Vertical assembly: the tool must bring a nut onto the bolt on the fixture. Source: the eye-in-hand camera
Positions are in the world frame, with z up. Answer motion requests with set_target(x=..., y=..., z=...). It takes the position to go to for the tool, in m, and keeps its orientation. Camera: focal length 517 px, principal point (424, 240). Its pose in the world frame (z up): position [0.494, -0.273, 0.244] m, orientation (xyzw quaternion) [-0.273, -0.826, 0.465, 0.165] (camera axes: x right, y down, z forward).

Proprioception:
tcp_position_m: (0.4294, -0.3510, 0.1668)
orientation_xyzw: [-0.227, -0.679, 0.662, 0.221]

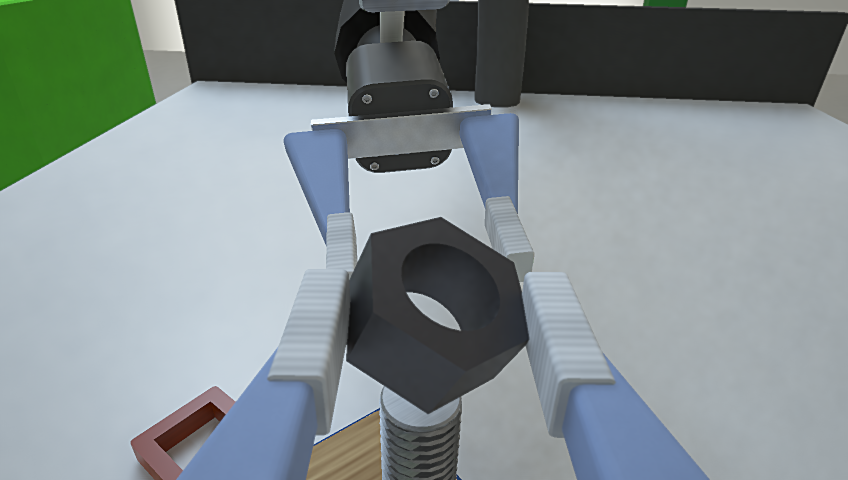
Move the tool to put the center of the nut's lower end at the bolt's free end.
set_target(x=0.4279, y=-0.3516, z=0.1423)

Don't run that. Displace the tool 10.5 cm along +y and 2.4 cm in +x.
set_target(x=0.4534, y=-0.2460, z=0.1668)
